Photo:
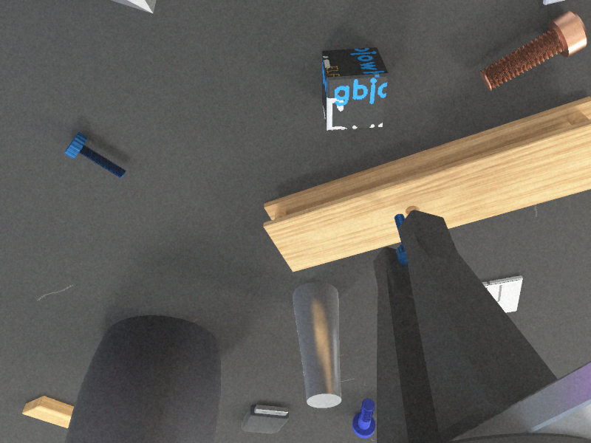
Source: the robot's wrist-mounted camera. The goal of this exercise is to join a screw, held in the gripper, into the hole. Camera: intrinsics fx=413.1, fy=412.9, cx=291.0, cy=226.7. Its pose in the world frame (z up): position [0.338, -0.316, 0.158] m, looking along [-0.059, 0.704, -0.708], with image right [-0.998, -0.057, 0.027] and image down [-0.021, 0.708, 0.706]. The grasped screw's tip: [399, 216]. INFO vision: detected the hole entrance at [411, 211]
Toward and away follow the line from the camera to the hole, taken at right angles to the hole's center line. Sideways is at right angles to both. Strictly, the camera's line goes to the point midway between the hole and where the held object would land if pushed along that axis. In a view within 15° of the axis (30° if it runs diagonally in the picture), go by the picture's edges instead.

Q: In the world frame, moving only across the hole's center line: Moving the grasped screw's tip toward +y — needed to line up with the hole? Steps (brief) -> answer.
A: Move to the right ≈ 5.3 mm, along [-0.89, -0.45, 0.00]
Move away from the viewer ≈ 3.8 mm, along [-0.45, 0.89, 0.00]
y: 5.3 × -0.45 + 3.8 × 0.89 = 1.0 mm
Answer: yes

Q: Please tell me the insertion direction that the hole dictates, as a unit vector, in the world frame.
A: [0.00, 0.00, -1.00]

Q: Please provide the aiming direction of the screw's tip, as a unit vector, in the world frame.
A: [0.00, 0.00, -1.00]

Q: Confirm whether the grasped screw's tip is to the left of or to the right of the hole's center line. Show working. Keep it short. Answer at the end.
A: Tip at [399, 216], hole at [411, 211]
Gap along the axis ≈ 4.6 mm
Pushed straight in, it lands at [396, 209]
Its miss has a component of 13.6 px to the left
Scale that way ≈ 2.57 px/mm
Offset = 13.6 / 2.57 = 5.3 mm
Answer: left

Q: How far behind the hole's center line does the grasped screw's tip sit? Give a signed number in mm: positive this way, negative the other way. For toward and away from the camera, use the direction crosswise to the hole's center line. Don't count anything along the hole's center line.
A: -3.8

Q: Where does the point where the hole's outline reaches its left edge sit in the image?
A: [405, 213]

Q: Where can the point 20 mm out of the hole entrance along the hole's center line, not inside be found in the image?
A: [424, 247]

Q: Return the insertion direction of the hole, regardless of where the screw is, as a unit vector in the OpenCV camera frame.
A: [-0.03, -0.71, 0.71]

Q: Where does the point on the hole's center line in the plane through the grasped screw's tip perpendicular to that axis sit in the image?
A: [414, 219]
